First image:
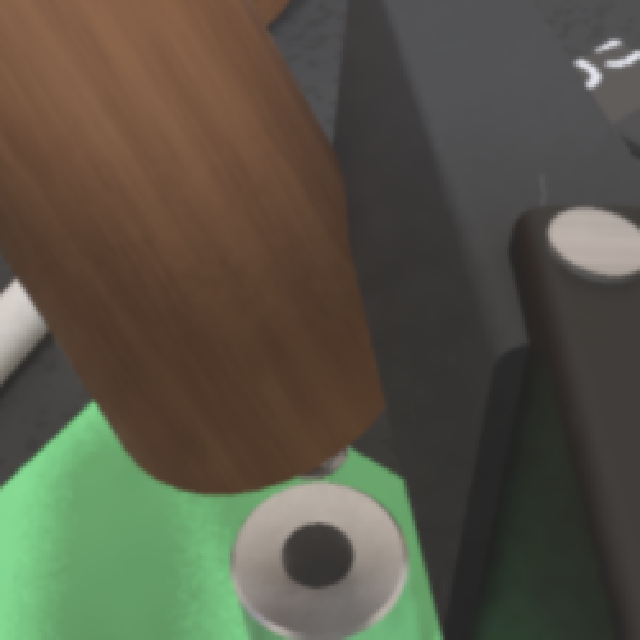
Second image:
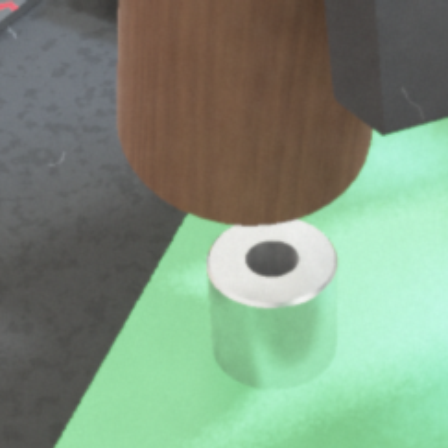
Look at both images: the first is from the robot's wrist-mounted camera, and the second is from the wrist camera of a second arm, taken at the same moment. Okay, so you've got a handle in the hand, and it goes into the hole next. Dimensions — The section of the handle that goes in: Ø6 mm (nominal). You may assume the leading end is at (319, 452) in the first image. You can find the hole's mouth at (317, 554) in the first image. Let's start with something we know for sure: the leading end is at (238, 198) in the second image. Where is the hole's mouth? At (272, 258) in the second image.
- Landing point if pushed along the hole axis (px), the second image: (241, 257)
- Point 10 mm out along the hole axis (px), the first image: (299, 477)

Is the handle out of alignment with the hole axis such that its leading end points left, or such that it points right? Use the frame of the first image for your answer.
Right
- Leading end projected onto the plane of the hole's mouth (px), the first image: (333, 521)

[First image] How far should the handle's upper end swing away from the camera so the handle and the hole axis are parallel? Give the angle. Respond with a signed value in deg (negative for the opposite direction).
-1
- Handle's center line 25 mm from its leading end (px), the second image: (252, 44)

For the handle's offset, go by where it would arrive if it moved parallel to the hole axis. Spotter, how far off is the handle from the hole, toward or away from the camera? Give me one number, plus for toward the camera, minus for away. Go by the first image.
-3.0 mm

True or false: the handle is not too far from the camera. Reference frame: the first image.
False
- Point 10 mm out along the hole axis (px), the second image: (270, 192)
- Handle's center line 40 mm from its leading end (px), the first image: (117, 111)
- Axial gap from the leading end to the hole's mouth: 9.0 mm
